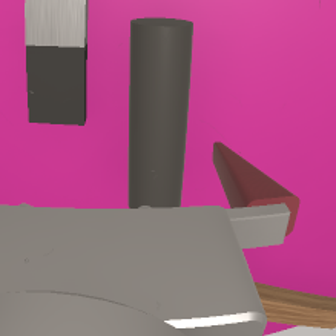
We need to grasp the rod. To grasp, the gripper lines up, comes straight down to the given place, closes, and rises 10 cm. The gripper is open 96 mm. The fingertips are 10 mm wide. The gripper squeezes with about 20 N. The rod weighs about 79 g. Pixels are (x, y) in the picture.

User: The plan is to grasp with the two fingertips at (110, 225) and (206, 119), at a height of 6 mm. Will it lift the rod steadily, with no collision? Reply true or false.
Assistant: false
